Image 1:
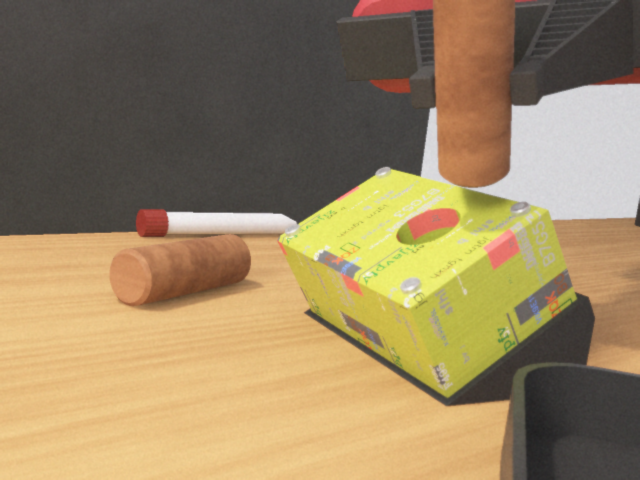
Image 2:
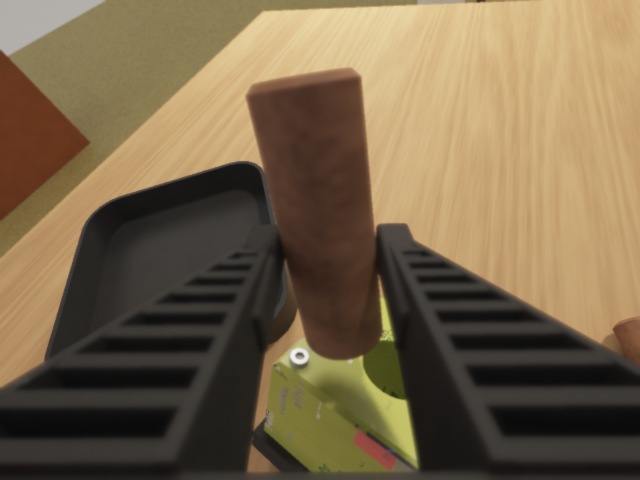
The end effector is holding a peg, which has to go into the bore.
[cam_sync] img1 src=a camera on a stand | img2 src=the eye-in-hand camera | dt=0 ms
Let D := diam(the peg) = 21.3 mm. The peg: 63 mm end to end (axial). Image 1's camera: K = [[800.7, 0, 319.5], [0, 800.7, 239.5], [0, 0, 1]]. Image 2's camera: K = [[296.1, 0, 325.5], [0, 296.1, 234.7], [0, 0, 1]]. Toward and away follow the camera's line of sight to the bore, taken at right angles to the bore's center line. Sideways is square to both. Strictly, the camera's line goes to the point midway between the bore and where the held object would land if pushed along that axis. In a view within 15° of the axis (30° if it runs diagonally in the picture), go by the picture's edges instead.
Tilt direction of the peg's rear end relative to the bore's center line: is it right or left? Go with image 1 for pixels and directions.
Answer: Right
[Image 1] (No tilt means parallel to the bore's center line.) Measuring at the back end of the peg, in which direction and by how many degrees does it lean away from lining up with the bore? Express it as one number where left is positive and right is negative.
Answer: -15.9°
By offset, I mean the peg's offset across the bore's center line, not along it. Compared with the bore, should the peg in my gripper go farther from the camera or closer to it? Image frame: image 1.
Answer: It should go farther from the camera.
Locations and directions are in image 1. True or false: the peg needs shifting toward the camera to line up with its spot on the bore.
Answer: False
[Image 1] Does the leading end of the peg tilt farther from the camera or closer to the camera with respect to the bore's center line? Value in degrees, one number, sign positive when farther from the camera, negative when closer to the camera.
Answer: 9.2
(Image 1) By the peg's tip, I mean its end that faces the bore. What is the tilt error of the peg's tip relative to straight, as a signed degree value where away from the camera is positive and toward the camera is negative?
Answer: +9.2°
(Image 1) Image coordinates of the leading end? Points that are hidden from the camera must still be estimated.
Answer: (473, 171)
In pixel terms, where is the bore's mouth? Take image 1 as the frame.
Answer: (428, 226)
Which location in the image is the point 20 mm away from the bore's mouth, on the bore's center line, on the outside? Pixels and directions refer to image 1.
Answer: (406, 171)
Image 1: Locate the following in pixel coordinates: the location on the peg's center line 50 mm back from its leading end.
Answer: (473, 9)
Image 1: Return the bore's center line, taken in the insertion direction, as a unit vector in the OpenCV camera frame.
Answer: [0.38, 0.83, 0.41]
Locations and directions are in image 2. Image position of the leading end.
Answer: (344, 332)
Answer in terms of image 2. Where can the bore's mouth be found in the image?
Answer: (396, 367)
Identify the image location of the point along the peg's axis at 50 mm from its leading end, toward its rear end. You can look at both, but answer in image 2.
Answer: (313, 148)
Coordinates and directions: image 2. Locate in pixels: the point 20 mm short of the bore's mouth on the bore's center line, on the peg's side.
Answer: (415, 319)
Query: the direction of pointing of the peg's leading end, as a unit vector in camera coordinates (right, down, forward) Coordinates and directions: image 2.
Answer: [0.15, 0.88, 0.45]
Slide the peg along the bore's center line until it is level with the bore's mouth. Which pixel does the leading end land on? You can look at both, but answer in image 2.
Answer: (334, 368)
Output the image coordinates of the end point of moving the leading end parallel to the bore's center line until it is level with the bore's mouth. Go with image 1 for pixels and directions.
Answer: (488, 213)
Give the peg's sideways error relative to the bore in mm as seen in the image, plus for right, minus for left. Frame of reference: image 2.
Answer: -17.1 mm
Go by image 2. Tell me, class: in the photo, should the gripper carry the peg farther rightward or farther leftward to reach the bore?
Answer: It should carry it farther rightward.
